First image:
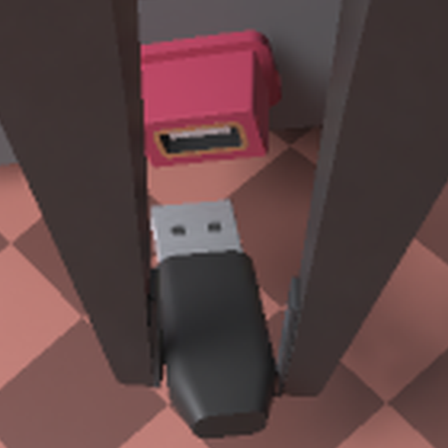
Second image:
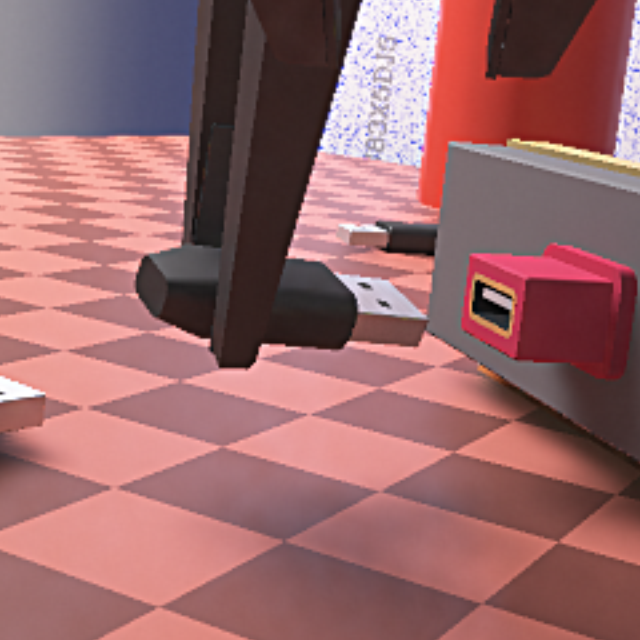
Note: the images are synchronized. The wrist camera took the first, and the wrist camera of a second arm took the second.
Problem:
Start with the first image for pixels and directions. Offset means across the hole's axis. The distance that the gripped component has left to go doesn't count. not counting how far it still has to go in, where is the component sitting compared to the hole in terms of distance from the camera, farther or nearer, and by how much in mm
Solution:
farther, 2.3 mm

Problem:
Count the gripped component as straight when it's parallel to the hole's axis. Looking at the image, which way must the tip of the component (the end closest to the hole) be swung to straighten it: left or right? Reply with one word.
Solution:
right

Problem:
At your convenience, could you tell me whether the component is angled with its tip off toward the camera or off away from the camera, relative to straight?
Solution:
Away

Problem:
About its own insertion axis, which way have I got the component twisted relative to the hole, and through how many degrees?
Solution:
Clockwise, through 15 degrees.

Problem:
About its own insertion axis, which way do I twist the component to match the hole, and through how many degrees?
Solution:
Counterclockwise, through 15 degrees.

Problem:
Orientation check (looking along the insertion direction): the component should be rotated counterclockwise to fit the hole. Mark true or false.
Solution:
True
